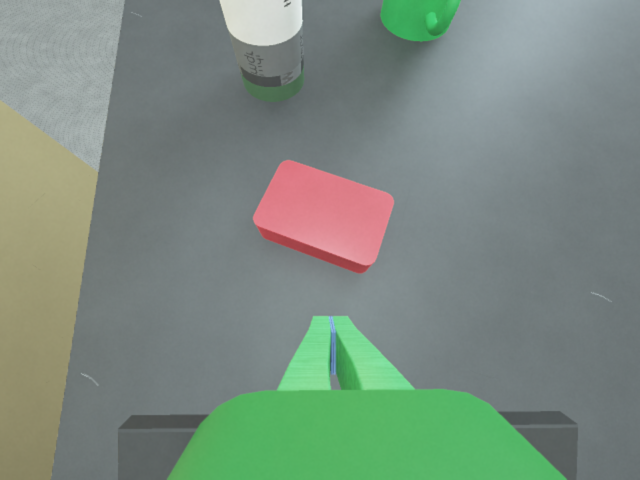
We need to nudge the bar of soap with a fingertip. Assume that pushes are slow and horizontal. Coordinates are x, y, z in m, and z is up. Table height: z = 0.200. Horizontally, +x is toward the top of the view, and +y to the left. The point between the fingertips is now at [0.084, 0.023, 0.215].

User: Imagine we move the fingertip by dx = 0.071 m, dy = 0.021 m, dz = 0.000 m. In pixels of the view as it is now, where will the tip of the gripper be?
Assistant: [298, 224]

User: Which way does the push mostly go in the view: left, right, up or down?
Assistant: up

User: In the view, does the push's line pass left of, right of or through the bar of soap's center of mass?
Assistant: Left of it

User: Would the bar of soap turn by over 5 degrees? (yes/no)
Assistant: yes

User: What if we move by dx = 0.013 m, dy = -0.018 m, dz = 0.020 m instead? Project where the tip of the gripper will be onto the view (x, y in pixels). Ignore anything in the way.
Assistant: [365, 310]

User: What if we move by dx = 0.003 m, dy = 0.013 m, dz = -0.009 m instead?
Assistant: [308, 329]

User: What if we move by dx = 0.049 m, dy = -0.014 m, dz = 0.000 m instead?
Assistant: [349, 256]
